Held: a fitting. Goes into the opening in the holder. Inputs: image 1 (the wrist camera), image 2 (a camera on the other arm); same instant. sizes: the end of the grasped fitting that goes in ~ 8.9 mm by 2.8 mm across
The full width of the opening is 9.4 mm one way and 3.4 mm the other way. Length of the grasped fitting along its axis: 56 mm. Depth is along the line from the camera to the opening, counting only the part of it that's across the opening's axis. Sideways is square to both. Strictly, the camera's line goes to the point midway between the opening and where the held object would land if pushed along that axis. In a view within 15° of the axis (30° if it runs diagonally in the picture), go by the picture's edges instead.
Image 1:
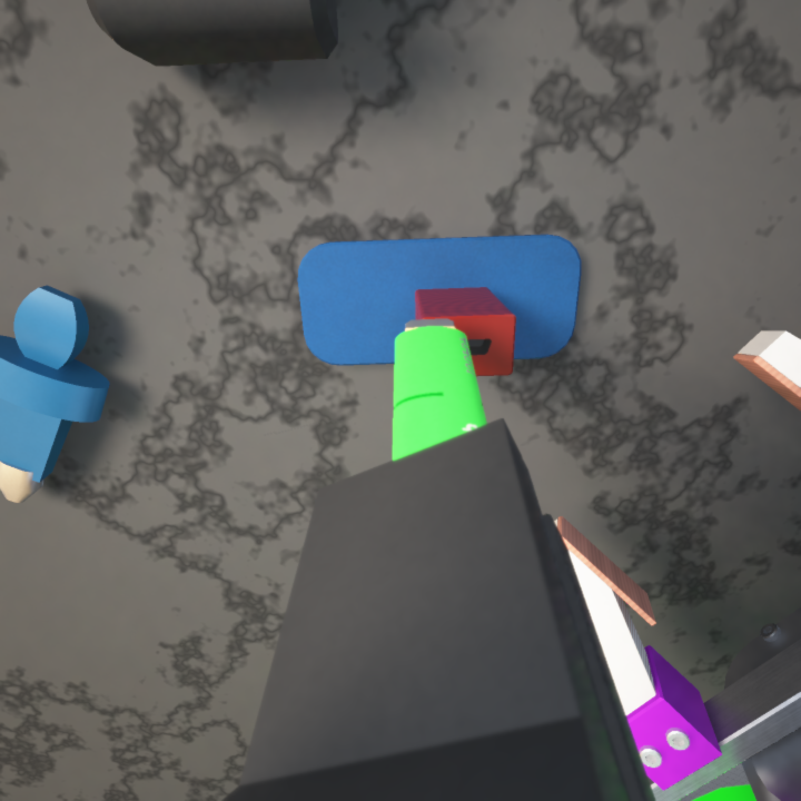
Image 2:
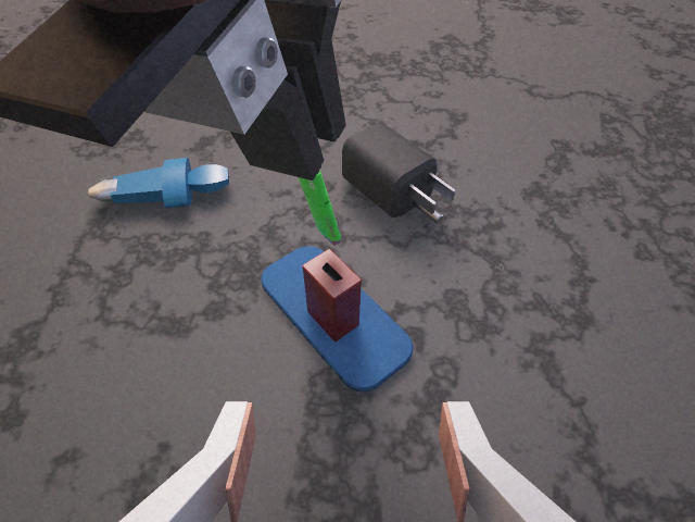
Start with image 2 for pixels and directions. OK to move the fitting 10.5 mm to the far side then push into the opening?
No. That move goes the wrong way. Tilt the fitting's rear end 10 degrees right and 6 degrees to the far side, pivoting on its leading end. Shift the fitting 10.5 mm to the near side. Then slide it straight in.
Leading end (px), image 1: (429, 324)
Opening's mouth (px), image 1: (468, 347)
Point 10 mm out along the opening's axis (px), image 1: (475, 363)
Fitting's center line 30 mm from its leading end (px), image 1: (439, 423)
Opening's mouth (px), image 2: (331, 272)
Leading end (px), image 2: (331, 239)
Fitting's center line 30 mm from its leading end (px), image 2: (312, 185)
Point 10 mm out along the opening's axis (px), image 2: (331, 254)
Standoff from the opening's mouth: 5.8 mm
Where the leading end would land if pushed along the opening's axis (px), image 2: (331, 249)
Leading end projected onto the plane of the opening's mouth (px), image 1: (427, 317)
